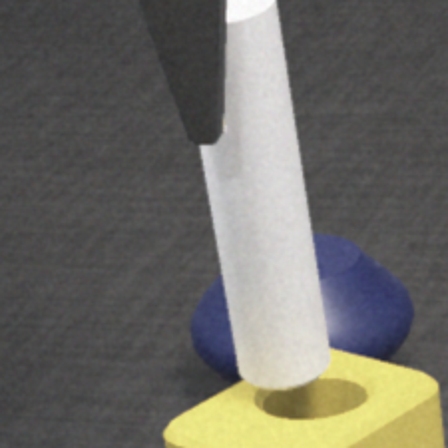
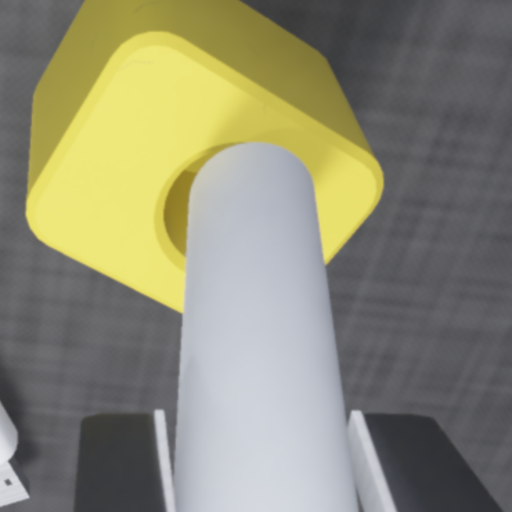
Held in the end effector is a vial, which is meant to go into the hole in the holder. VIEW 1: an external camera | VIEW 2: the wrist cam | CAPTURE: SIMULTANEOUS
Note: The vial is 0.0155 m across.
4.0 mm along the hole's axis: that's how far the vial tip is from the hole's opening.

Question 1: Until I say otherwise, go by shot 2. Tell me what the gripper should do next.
Tilt the vial's tail end 6.2 degrees to the right and 2.2 degrees away from the viewer, pivoting on its leading end. Shift the vial 3.0 mm to the left and 4.0 mm away from the viewer. Then slide it straight in.
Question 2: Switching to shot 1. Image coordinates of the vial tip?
(285, 368)
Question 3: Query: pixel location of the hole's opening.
(314, 393)
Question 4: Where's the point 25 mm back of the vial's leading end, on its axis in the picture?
(264, 238)
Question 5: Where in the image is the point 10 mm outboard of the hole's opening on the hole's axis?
(307, 339)
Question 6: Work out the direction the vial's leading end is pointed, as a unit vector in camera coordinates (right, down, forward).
[0.18, 0.87, 0.46]
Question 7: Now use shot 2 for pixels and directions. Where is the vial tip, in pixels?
(251, 197)
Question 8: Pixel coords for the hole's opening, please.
(231, 216)
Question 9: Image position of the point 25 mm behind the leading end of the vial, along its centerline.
(255, 308)
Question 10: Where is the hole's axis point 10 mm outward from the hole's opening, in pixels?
(241, 255)
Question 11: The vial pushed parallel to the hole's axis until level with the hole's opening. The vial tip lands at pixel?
(247, 182)
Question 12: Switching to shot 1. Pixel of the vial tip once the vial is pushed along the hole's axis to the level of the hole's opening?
(288, 389)
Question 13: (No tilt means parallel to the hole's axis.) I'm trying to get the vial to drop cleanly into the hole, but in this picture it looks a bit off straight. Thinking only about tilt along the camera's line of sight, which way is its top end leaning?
Toward the camera
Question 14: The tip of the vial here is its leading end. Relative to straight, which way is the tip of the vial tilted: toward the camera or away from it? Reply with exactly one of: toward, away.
away
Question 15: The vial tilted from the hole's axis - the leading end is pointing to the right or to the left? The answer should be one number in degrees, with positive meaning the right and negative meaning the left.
1.7
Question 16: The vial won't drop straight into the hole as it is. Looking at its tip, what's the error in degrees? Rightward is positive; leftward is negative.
+1.7°
